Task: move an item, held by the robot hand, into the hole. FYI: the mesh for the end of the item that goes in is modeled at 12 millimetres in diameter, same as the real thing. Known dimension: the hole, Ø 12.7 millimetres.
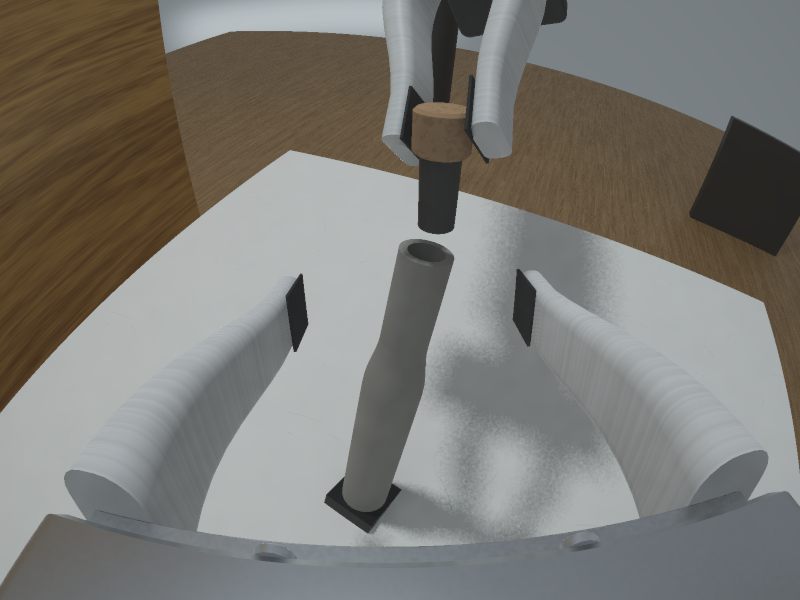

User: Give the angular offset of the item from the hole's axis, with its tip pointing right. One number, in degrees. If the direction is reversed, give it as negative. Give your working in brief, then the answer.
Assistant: Tip at [436, 225]
30 mm back along its center line: [442, 130]
If it were straight, that would be at [459, 130]
The difference has a component of 16.4 px left
At about 3.62 px/mm, that's 16.4 / 3.62 = 4.5 mm
Its back end leans asin(4.5 / 30) = 9° that way, so its tip points right
=> 9

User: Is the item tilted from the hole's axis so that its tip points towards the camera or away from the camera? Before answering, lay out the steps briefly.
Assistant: Tip at [436, 225]
30 mm back along its center line: [442, 130]
If it were straight, that would be at [459, 130]
The difference has a component of 1.7 px towards the camera
At about 0.57 px/mm, that's 1.7 / 0.57 = 3.0 mm
Its back end leans asin(3.0 / 30) = 6° that way, so its tip points away from the camera
=> Away

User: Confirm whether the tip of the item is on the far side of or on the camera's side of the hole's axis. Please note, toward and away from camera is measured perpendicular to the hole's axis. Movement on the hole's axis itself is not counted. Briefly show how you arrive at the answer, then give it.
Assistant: Tip at [436, 225], hole at [426, 252]
Gap along the axis ≈ 10.3 mm
Pushed straight in, it lands at [428, 254]
Its miss has a component of 1.8 px towards the camera
Scale that way ≈ 1.38 px/mm
Offset = 1.8 / 1.38 = 1.3 mm
=> Camera's side
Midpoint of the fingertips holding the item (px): [445, 151]
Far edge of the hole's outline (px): [428, 244]
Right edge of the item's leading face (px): [454, 227]
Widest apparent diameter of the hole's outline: 40 px
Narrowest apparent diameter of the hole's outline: 17 px
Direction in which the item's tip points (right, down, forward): [-0.02, 0.79, 0.61]
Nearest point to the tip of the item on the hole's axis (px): [434, 223]
